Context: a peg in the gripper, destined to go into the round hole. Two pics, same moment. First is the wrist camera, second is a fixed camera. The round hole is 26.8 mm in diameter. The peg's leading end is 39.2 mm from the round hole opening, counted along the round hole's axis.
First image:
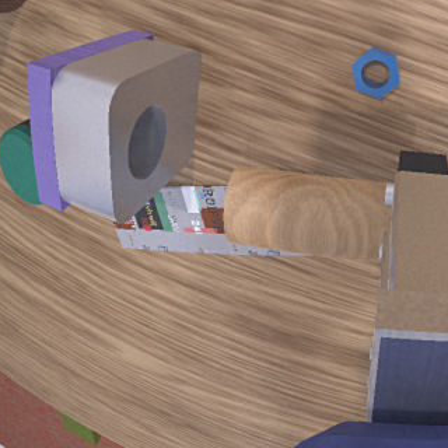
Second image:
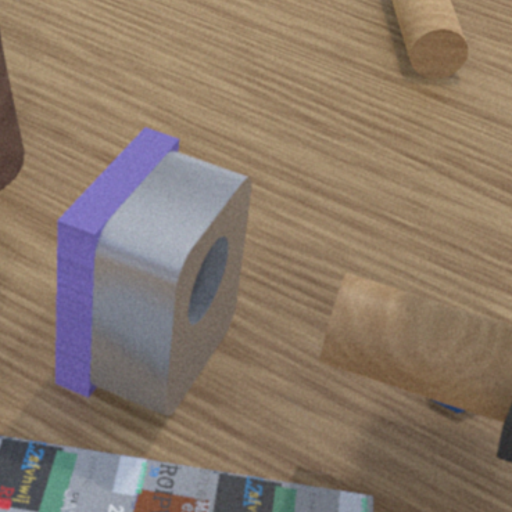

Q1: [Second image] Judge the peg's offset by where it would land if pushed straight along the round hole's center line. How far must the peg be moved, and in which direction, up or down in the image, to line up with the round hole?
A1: 2.6 mm down
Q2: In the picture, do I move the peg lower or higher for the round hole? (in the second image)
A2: Move it lower in the picture.
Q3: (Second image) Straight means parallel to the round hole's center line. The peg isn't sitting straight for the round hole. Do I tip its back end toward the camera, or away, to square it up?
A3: Toward
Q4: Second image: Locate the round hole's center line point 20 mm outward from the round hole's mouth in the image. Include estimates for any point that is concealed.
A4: x=272, y=304
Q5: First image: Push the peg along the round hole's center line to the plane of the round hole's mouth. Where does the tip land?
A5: x=133, y=172
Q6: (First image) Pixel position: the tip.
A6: x=236, y=204
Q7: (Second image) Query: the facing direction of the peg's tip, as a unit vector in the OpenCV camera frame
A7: [-0.94, -0.28, 0.19]
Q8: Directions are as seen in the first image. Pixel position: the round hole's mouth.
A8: x=148, y=142
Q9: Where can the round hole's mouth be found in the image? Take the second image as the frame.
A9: x=208, y=280
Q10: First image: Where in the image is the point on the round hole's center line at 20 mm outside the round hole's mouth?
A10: x=197, y=157
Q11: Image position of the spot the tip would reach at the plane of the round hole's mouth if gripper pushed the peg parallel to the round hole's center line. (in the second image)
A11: x=201, y=267
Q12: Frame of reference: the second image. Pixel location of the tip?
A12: x=333, y=317
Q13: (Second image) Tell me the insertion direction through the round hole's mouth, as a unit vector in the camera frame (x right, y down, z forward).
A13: [-0.90, -0.30, 0.30]
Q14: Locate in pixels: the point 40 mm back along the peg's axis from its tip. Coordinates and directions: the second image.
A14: x=479, y=364
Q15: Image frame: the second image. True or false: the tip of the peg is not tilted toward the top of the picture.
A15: True
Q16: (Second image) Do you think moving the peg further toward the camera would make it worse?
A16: Yes
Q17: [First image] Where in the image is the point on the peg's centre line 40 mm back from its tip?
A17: x=361, y=220
